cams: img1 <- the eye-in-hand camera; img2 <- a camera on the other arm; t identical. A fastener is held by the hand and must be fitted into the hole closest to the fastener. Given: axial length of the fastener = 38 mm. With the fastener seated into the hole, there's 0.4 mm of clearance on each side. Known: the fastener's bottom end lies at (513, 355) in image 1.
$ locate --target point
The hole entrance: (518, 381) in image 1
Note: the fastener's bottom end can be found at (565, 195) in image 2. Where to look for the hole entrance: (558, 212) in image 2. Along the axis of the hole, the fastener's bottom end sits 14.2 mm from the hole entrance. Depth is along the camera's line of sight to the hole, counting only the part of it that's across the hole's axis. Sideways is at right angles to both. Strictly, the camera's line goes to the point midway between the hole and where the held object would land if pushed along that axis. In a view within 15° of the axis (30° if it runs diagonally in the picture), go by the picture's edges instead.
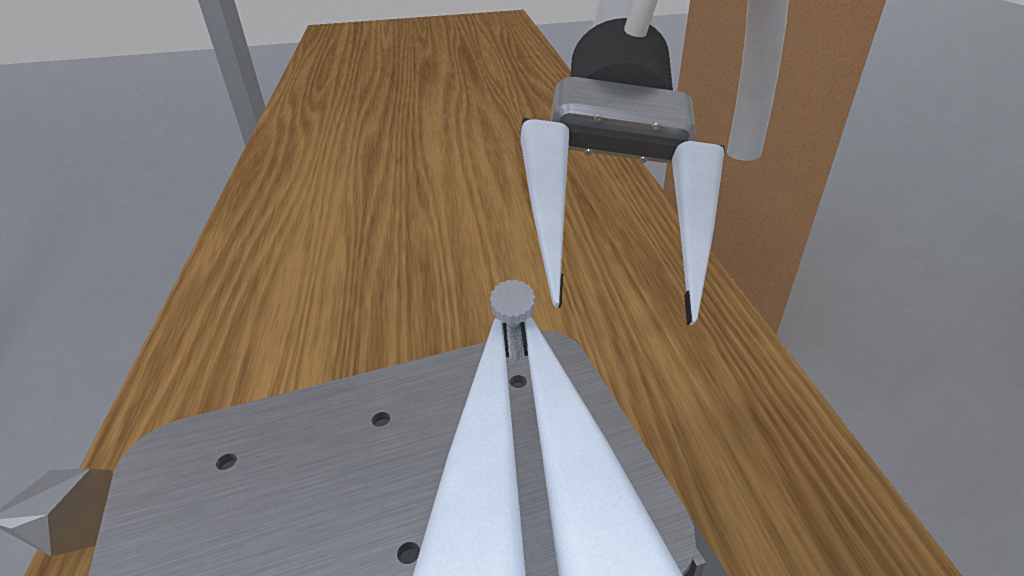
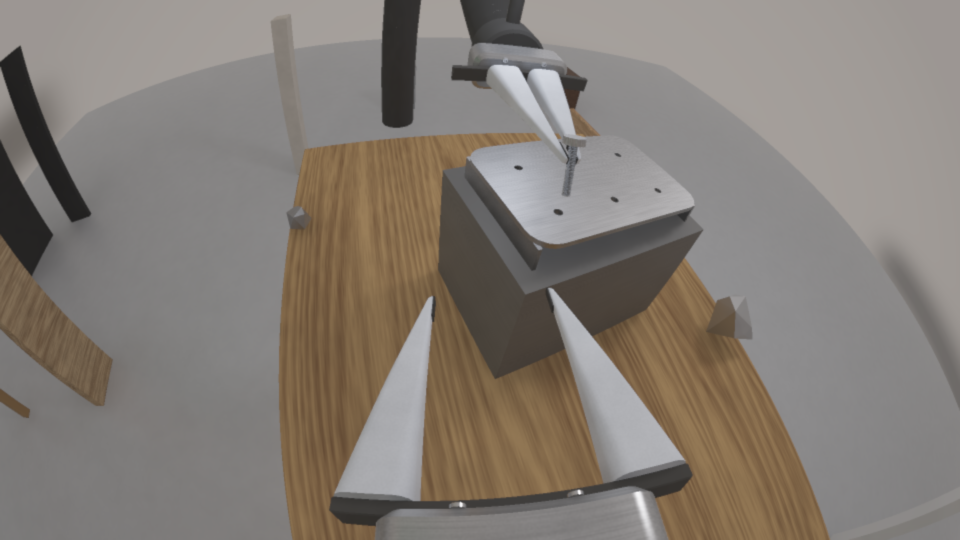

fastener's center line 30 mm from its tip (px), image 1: (512, 311)
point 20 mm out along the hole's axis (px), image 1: (517, 343)
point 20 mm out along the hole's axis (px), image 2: (566, 188)
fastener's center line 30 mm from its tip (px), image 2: (573, 149)
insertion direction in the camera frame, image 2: [-0.12, 0.64, 0.76]
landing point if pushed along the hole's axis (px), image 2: (560, 212)
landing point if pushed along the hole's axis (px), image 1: (515, 382)

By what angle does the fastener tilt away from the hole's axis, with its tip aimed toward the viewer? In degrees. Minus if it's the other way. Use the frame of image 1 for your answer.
-17

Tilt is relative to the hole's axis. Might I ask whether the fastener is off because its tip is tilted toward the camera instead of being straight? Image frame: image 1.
No

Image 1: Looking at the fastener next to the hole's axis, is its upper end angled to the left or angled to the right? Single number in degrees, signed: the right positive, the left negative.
0

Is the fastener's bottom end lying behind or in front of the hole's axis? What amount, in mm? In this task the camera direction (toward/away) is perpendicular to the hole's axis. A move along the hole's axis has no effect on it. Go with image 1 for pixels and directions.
in front, 0.2 mm

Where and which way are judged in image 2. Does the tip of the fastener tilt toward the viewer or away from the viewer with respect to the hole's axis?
toward

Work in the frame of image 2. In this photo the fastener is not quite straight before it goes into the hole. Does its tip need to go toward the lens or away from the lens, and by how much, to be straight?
Away from the lens, 15°

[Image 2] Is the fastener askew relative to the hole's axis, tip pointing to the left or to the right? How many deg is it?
right, 9 deg
